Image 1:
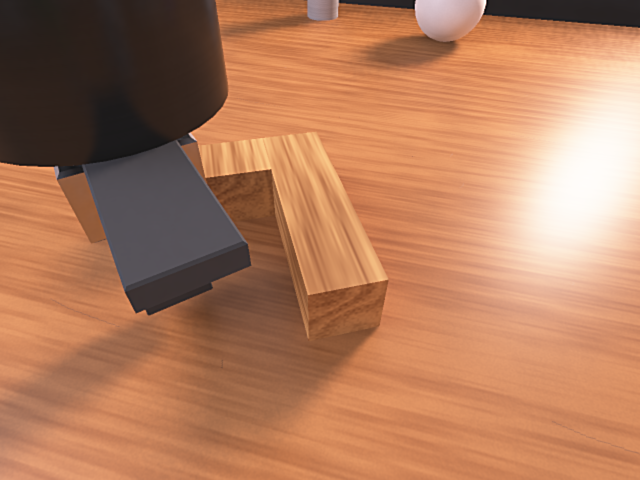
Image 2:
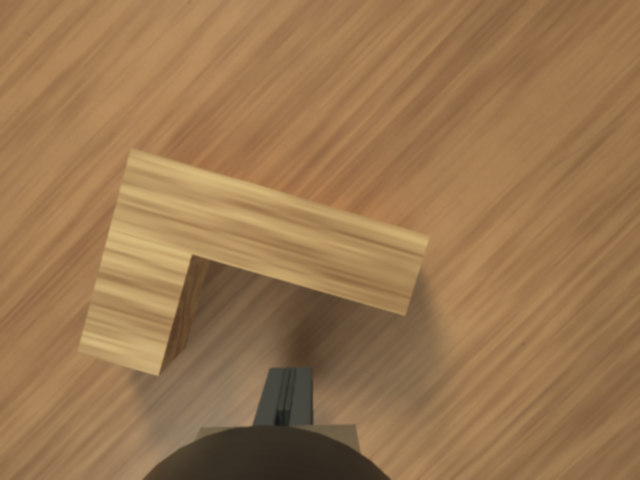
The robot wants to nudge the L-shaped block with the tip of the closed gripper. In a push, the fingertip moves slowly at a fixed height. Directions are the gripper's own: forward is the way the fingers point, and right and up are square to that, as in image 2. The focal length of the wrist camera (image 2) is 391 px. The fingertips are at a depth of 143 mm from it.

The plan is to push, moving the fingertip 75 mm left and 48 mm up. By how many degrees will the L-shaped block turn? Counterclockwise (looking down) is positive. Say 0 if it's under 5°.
-47

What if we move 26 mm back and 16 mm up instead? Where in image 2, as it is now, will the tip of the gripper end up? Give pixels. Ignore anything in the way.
(285, 385)

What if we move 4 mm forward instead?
(292, 392)

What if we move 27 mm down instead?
(292, 468)
